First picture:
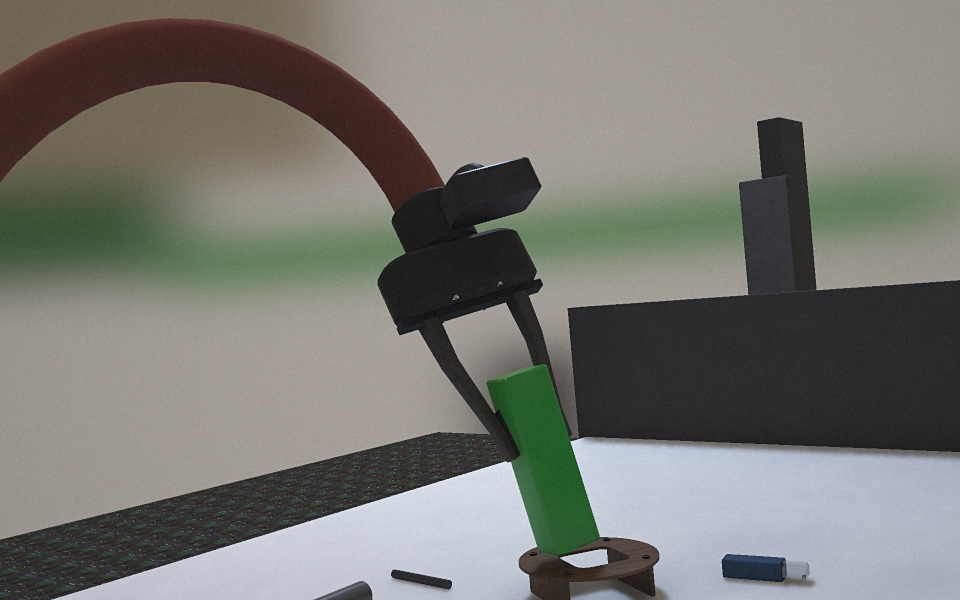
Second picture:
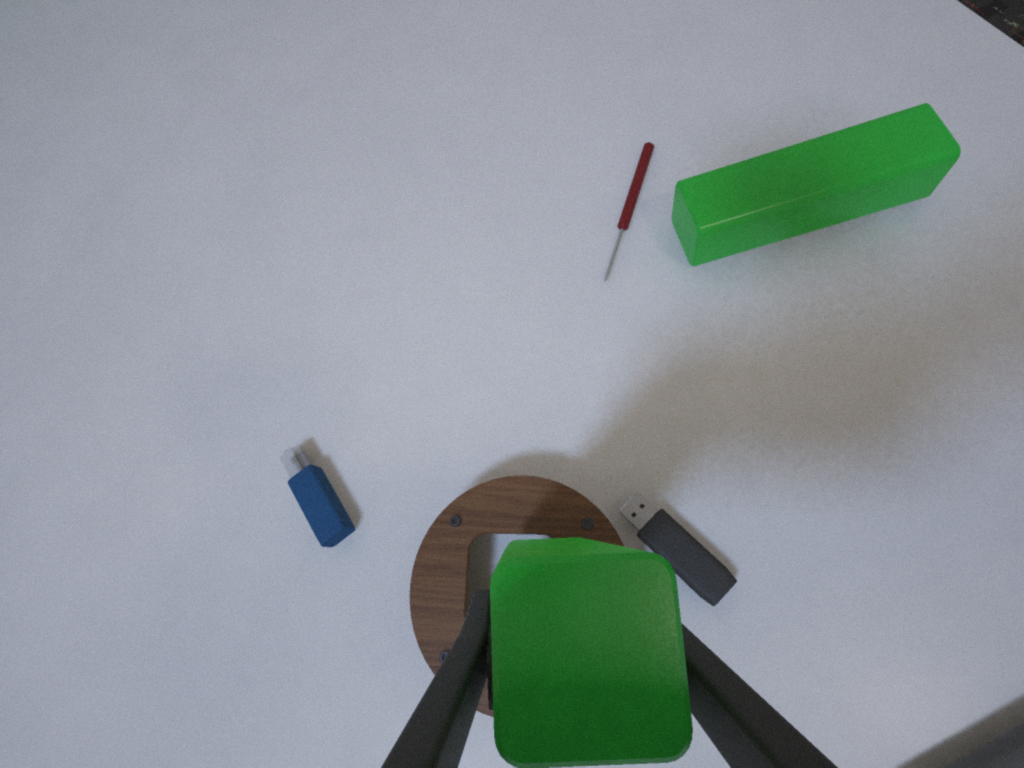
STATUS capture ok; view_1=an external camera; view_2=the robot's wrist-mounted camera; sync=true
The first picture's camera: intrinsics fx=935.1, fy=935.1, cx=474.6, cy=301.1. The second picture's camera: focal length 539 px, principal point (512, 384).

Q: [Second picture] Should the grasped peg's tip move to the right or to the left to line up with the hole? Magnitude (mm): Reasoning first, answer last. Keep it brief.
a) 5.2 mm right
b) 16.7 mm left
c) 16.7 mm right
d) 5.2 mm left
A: Tip at (549, 583), hole at (511, 582)
Gap along the axis ≈ 10.8 mm
Pushed straight in, it lands at (553, 583)
Its miss has a component of 41.0 px to the right
Scale that way ≈ 2.45 px/mm
Offset = 41.0 / 2.45 = 16.7 mm
So: b
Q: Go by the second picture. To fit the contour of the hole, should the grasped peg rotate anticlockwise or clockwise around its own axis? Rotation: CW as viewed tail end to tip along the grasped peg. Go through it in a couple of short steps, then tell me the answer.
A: Across its tip, its midline runs from (508, 585) to (589, 582)
Matched to the hole, that would run from (508, 582) to (590, 585)
So it's rolled about 4° anticlockwise
So: clockwise
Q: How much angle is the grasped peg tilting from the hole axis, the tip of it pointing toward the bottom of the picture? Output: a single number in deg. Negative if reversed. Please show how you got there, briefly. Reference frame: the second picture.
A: Tip at (549, 583)
50 mm back along its center line: (559, 602)
If it were straight, that would be at (526, 583)
The difference has a component of 18.3 px toward the bottom of the picture
At about 3.66 px/mm, that's 18.3 / 3.66 = 5.0 mm
Its tail end leans asin(5.0 / 50) = 6° that way, so its tip points toward the top of the picture
So: -6
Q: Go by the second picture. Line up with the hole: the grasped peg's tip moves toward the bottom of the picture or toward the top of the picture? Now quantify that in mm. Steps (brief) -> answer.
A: Tip at (549, 583), hole at (511, 582)
Gap along the axis ≈ 10.8 mm
Pushed straight in, it lands at (553, 583)
Its miss has a component of 1.7 px toward the bottom of the picture
Scale that way ≈ 2.65 px/mm
Offset = 1.7 / 2.65 = 0.6 mm
So: 0.6 mm up
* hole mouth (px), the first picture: (593, 556)
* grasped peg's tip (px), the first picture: (569, 544)
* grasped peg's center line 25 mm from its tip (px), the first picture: (557, 507)
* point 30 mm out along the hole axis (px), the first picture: (589, 511)
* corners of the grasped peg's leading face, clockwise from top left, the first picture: (538, 551), (577, 533), (600, 538), (560, 556)
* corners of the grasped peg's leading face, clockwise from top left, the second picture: (507, 543), (586, 540), (593, 626), (510, 629)
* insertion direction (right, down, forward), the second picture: [0.20, 0.34, 0.92]
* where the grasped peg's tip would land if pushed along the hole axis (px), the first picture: (570, 561)
